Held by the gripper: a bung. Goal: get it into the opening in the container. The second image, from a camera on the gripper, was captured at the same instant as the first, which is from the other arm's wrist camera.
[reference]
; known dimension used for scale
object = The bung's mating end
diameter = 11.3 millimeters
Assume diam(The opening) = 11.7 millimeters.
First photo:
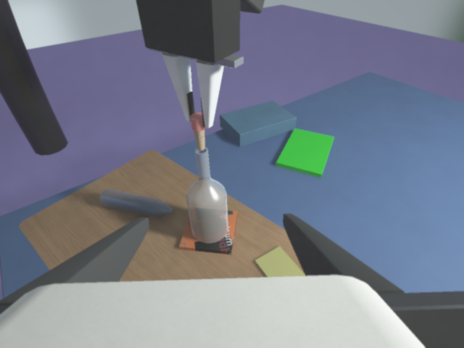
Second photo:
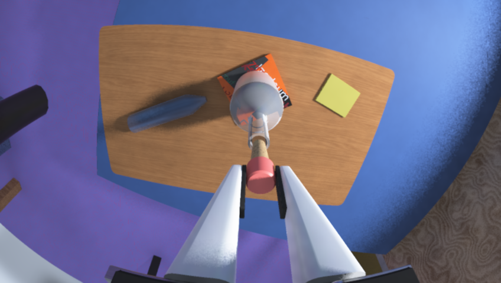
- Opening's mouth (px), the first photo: (201, 150)
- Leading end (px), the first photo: (201, 148)
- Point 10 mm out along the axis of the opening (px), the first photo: (200, 143)
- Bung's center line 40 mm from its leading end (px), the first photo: (197, 117)
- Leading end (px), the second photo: (258, 145)
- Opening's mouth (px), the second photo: (258, 143)
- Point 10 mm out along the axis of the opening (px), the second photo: (259, 150)
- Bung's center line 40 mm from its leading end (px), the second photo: (260, 181)
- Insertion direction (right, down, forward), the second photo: [0.01, -0.46, 0.89]
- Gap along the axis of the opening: 3.0 mm
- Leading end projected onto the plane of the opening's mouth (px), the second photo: (258, 143)
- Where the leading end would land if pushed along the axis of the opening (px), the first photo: (201, 150)
